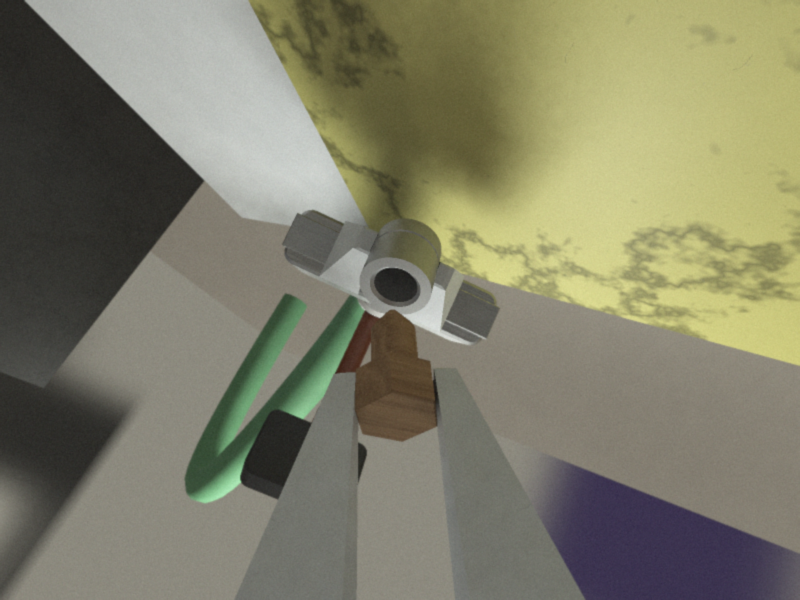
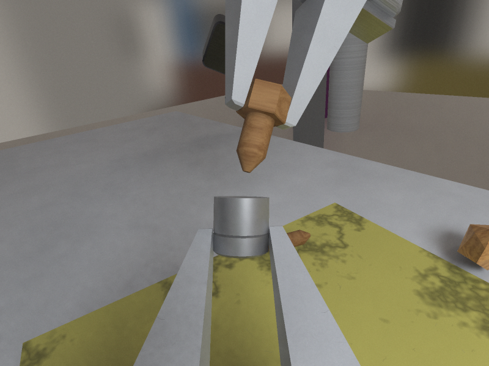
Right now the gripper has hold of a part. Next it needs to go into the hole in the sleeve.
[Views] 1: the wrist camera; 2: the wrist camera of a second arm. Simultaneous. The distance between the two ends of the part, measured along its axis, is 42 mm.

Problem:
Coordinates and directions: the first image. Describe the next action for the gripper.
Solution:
Swing the part's tail end 14.1° left and 3.8° farther from the camera, pivoting on its tip. Move the part 2.0 mm left and 0.6 mm closer to the camera. Then guide it straight in.
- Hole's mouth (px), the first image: (395, 287)
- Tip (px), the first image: (392, 313)
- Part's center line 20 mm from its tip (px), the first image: (394, 358)
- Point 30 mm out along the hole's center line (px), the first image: (374, 348)
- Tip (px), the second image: (246, 171)
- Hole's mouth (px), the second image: (241, 197)
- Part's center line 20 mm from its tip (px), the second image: (256, 132)
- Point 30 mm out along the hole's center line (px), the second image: (242, 135)
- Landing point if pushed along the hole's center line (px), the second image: (245, 197)
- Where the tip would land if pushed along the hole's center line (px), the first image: (399, 290)
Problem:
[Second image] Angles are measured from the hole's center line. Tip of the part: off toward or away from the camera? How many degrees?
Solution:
Toward, 5.5°
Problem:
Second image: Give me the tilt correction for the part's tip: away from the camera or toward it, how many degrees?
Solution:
Away from the camera, 5.5°
